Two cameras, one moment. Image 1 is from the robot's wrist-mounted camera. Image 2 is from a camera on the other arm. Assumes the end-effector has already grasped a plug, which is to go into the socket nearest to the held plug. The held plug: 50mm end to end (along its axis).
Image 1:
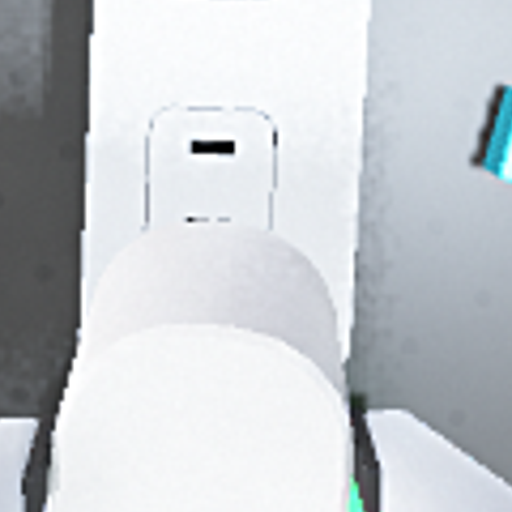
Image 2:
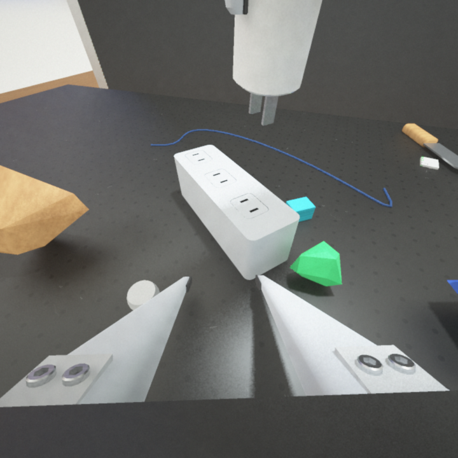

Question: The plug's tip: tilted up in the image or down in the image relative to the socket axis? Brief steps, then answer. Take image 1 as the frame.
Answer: Tip at (213, 301)
50 mm back along its center line: (199, 489)
If it were straight, that would be at (222, 418)
The difference has a component of 71.6 px down in the image
At about 10.73 px/mm, that's 71.6 / 10.73 = 6.7 mm
Its back end leans asin(6.7 / 50) = 8° that way, so its tip points up in the image
Answer: up

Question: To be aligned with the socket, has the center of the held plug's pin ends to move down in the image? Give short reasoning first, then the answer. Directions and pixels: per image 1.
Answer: Tip at (213, 301), socket at (210, 186)
Gap along the axis ≈ 61.8 mm
Pushed straight in, it lands at (207, 219)
Its miss has a component of 33.2 px down in the image
Scale that way ≈ 6.16 px/mm
Offset = 33.2 / 6.16 = 5.4 mm
Answer: no

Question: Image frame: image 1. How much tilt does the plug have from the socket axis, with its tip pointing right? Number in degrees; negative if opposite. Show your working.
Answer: Tip at (213, 301)
50 mm back along its center line: (199, 489)
If it were straight, that would be at (222, 418)
The difference has a component of 23.4 px left
At about 10.94 px/mm, that's 23.4 / 10.94 = 2.1 mm
Its back end leans asin(2.1 / 50) = 2° that way, so its tip points right
Answer: 2

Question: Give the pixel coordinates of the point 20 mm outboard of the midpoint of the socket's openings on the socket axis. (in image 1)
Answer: (212, 205)

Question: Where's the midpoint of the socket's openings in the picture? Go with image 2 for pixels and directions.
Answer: (249, 205)

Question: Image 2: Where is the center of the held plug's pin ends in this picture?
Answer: (260, 118)

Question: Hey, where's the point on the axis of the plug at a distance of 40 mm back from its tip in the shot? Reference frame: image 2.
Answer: (275, 10)

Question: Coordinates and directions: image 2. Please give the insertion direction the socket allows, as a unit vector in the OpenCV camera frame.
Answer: [0.01, 0.70, 0.71]

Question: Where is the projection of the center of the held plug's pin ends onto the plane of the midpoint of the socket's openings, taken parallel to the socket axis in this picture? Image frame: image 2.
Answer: (253, 209)

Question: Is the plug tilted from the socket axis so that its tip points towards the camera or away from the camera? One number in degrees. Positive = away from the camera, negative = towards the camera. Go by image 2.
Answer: 7

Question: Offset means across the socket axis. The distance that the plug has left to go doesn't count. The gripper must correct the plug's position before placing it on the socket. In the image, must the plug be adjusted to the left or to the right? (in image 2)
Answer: To the left

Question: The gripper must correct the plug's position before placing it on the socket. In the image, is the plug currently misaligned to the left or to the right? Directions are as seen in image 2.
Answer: To the right
